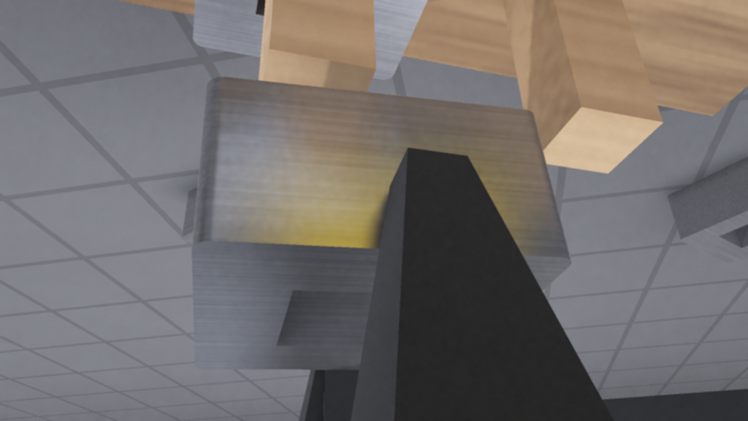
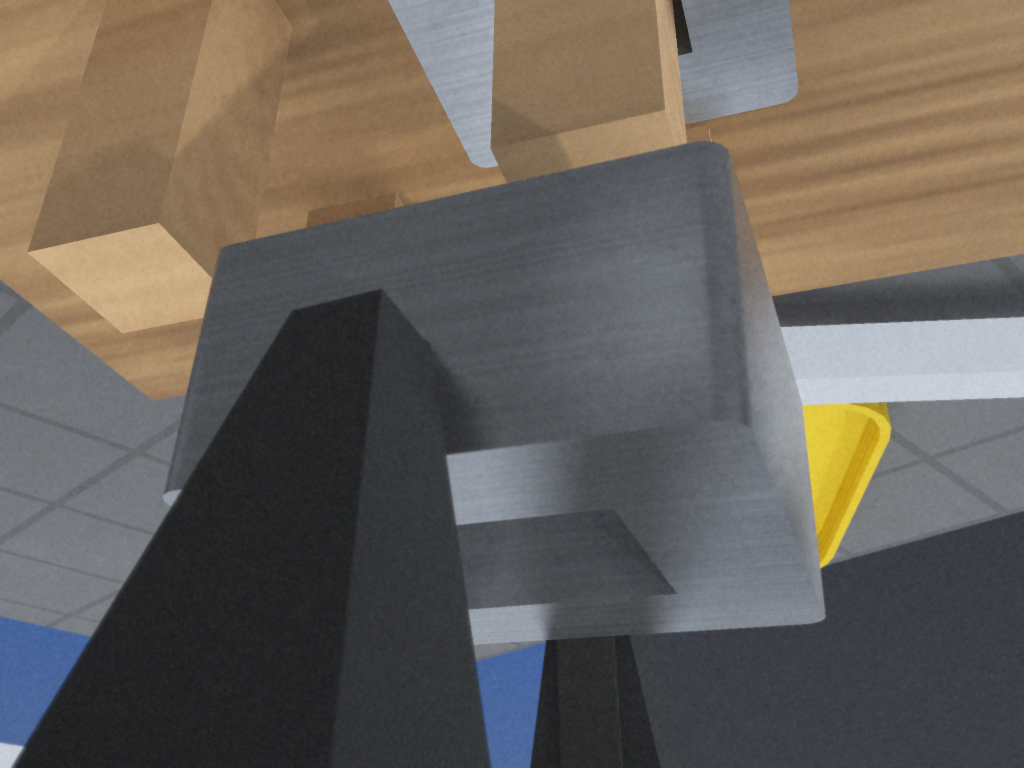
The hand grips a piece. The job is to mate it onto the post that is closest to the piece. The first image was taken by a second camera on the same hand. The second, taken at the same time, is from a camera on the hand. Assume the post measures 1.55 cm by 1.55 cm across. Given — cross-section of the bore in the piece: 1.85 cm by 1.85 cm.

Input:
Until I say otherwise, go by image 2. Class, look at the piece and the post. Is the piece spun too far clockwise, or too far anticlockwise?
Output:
anticlockwise
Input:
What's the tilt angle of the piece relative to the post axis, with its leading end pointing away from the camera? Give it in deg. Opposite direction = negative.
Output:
-1
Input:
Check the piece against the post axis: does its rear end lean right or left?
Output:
left
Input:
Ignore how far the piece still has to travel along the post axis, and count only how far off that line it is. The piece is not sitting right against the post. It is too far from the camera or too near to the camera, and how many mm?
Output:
Too far from the camera, by 1.3 mm.
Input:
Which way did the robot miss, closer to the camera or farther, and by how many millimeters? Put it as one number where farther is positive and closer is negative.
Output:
+1.3 mm
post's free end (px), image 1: [313, 94]
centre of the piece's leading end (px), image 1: [350, 185]
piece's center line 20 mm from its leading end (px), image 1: [357, 318]
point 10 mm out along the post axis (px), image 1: [311, 147]
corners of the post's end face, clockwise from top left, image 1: [269, 48], [376, 68], [349, 133], [255, 118]
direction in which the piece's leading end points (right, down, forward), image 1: [-0.07, -0.86, 0.51]
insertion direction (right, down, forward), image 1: [-0.03, -0.86, 0.51]
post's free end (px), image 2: [597, 187]
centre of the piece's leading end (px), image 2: [538, 337]
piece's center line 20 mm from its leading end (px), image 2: [530, 559]
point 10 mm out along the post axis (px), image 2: [601, 275]
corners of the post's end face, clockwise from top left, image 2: [490, 148], [665, 109], [695, 223], [540, 253]
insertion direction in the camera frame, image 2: [0.01, -0.86, 0.51]
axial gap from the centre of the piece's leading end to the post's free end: 15.4 mm
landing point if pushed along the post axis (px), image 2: [537, 199]
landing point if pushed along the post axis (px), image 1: [349, 101]
